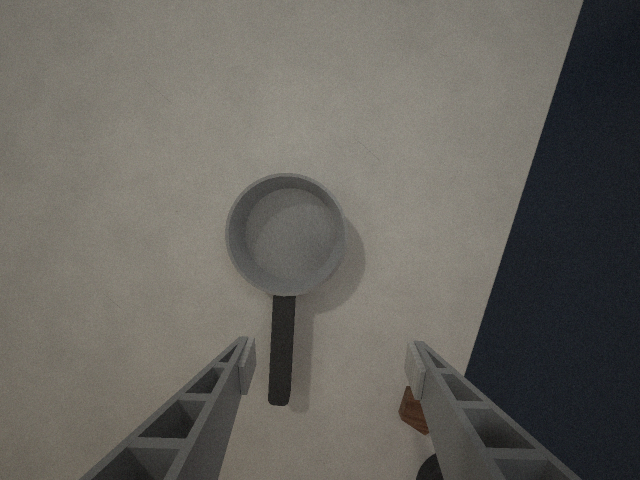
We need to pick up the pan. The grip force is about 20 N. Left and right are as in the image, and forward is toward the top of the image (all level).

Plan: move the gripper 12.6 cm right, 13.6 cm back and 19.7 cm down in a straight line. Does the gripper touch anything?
No.
